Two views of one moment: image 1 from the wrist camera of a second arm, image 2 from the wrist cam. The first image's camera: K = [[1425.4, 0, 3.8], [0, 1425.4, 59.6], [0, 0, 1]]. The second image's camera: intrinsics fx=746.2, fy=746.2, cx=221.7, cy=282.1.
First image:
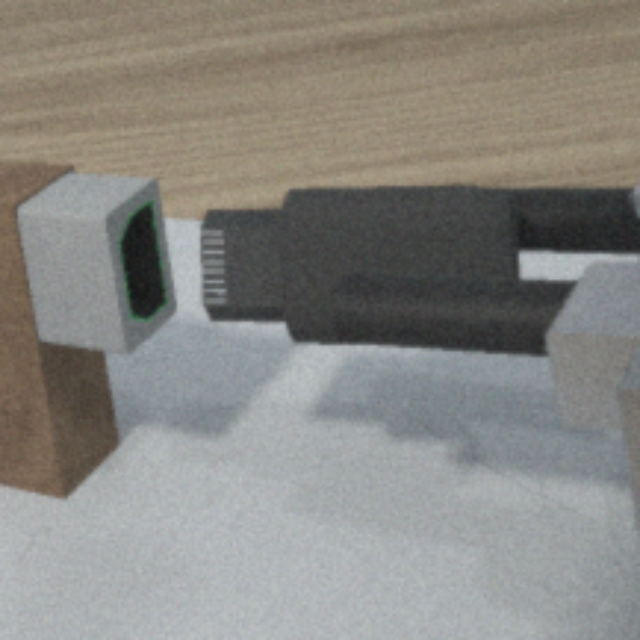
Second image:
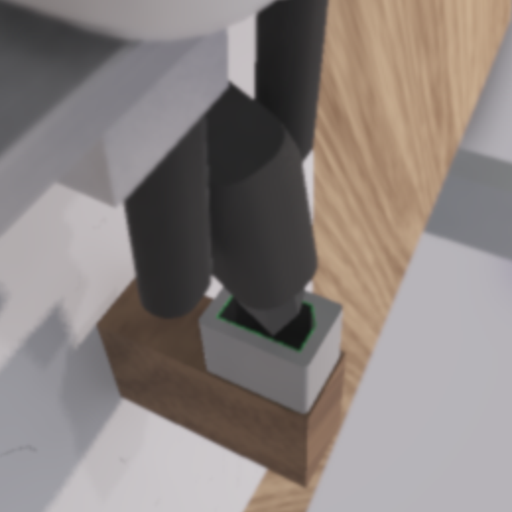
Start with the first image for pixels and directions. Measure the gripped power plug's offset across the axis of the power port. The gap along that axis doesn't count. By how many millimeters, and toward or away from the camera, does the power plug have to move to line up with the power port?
2.5 mm toward the camera.
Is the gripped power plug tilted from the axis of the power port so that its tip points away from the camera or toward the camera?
toward
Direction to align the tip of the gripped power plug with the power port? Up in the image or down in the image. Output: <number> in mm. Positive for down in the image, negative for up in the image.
1.3
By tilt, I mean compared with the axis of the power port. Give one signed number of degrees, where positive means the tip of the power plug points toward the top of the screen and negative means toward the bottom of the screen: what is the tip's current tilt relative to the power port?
-6
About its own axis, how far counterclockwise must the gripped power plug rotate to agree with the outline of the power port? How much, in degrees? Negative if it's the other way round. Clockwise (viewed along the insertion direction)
22
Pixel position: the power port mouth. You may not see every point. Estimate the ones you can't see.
(142, 265)
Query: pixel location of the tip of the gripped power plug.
(209, 265)
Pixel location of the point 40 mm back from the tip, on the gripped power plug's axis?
(454, 265)
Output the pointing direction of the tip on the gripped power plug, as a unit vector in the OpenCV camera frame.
[-0.92, 0.06, 0.40]
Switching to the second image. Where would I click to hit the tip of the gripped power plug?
(263, 287)
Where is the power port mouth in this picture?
(270, 313)
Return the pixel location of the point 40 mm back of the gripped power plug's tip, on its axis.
(225, 166)
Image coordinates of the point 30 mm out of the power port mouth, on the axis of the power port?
(266, 213)
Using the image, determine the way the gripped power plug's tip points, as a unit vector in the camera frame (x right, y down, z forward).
[0.19, 0.47, 0.86]
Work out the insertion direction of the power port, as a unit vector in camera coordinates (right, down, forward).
[0.08, 0.65, 0.76]
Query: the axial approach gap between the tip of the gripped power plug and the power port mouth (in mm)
11.7 mm
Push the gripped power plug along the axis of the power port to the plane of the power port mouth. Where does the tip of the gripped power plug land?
(264, 323)
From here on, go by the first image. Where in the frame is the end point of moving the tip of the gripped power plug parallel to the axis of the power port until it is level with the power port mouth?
(150, 258)
